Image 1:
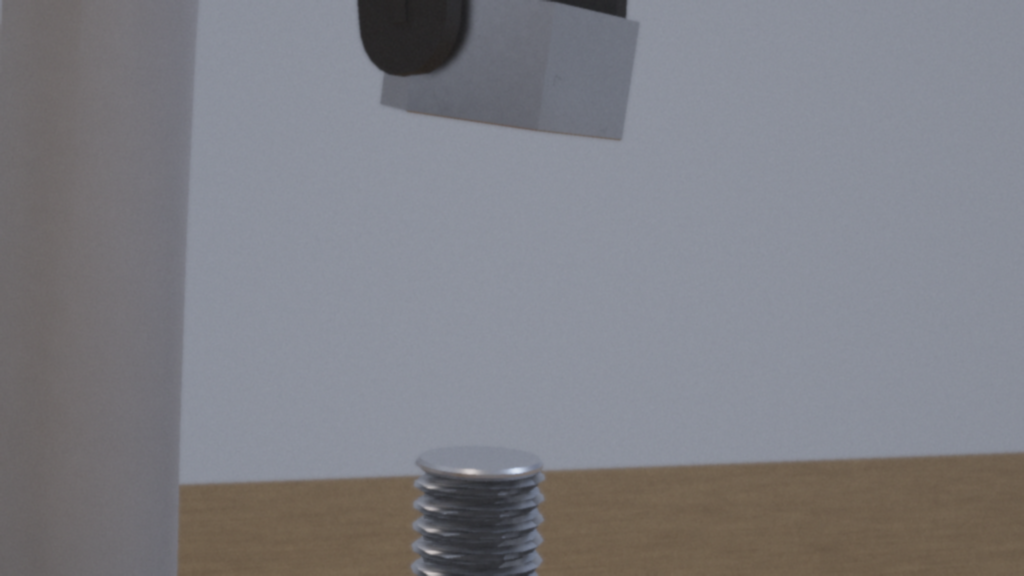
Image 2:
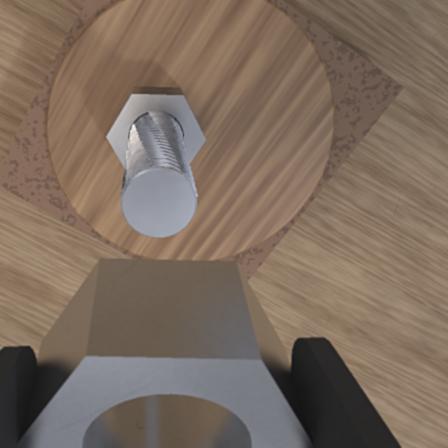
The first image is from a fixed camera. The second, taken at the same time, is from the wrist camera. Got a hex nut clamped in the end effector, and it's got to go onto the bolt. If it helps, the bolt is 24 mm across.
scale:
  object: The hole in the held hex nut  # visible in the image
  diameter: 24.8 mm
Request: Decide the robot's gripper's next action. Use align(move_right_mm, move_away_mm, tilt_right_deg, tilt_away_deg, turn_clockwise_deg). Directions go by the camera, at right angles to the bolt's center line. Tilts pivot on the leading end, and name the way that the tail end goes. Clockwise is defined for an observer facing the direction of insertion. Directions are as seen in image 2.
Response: align(0.1, -1.7, 0, -8, 0)
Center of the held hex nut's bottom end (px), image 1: [498, 123]
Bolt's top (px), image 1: [480, 457]
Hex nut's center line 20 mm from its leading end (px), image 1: [514, 8]
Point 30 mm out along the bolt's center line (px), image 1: [485, 291]
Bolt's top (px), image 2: [158, 204]
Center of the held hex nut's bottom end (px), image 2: [163, 342]
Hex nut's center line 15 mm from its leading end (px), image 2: [165, 416]
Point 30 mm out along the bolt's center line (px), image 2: [160, 254]
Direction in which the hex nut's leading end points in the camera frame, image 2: [0.00, -0.49, 0.87]
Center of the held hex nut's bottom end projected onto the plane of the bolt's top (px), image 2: [158, 209]
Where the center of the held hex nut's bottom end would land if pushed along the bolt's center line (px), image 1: [486, 458]
